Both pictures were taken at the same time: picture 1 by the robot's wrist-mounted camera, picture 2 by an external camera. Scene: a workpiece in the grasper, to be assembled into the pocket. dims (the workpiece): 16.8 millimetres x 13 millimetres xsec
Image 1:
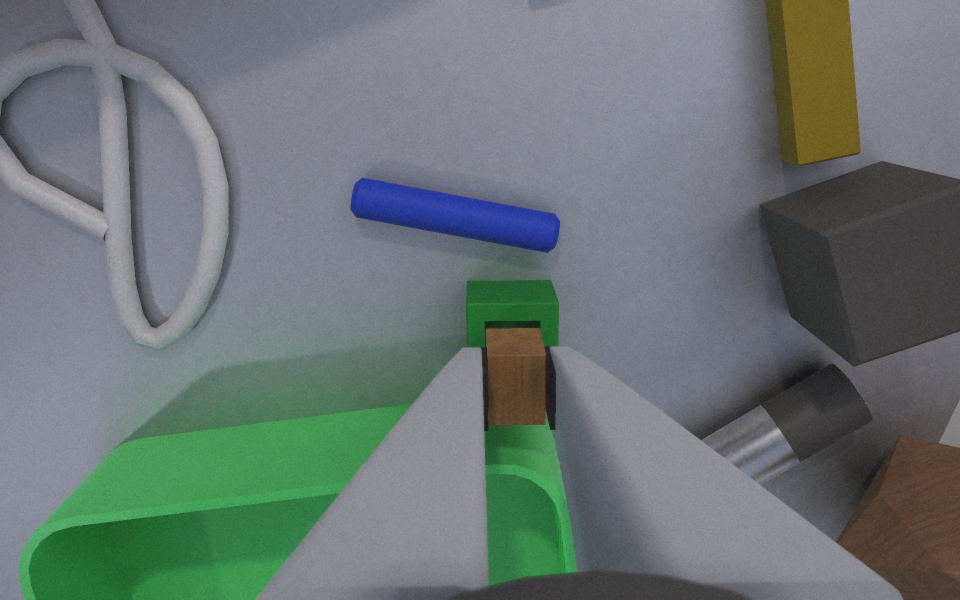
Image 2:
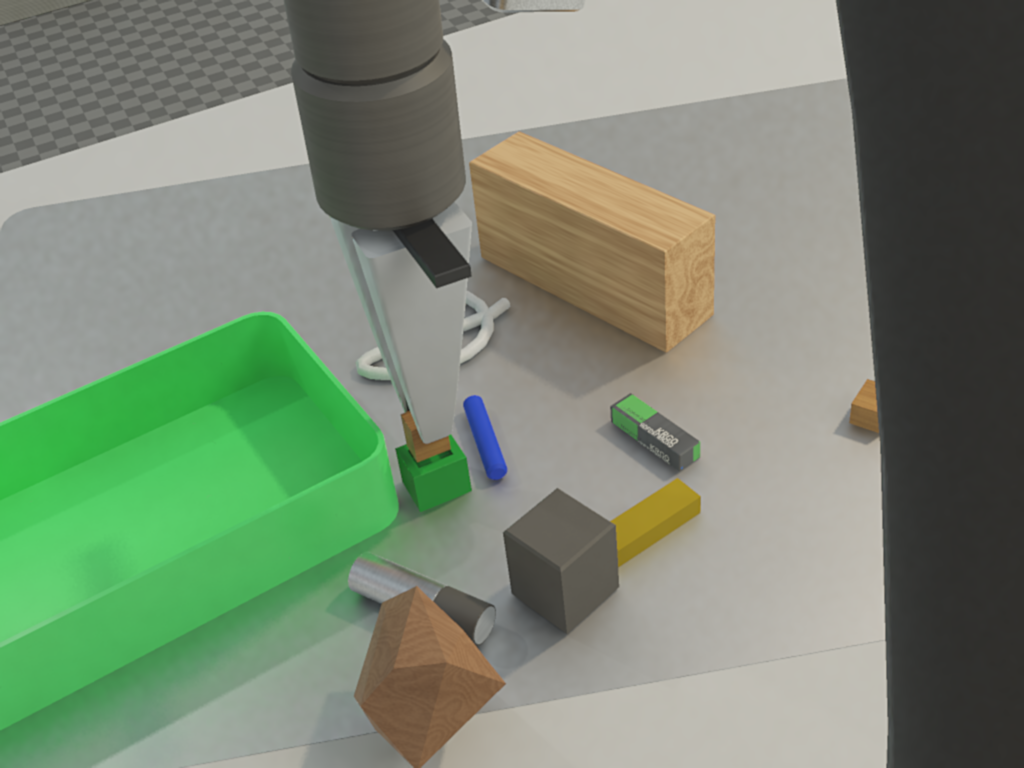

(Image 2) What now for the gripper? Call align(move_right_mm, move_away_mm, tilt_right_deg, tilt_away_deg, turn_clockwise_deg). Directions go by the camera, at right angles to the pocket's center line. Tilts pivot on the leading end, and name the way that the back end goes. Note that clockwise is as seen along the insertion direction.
align(0.4, 0.0, 0, 0, 0)

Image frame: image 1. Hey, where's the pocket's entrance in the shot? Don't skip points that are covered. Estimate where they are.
[512, 354]

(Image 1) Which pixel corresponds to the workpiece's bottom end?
[512, 360]

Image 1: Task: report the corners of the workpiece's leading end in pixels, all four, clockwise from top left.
[486, 328], [539, 327], [538, 392], [486, 392]

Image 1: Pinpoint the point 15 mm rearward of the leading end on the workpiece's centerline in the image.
[515, 382]

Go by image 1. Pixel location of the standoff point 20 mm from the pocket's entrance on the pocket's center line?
[516, 383]

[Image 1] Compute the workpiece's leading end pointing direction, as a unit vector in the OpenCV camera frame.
[-0.01, -0.27, 0.96]

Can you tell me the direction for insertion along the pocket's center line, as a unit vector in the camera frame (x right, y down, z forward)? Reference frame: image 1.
[-0.01, -0.27, 0.96]

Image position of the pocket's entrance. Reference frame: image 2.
[430, 452]

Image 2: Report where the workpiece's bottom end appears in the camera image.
[428, 447]

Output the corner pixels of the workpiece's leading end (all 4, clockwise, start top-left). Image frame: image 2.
[406, 445], [439, 432], [450, 449], [417, 462]

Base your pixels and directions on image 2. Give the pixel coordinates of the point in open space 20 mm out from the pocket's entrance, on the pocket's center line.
[424, 421]

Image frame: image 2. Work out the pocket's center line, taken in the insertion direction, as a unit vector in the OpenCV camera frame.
[0.09, 0.74, 0.66]

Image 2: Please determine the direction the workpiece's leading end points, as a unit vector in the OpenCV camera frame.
[0.09, 0.74, 0.66]

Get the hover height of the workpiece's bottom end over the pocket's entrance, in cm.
0.34

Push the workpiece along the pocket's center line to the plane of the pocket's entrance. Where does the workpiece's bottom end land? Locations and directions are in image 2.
[429, 452]

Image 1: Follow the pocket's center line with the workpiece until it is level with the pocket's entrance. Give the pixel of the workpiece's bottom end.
[512, 356]
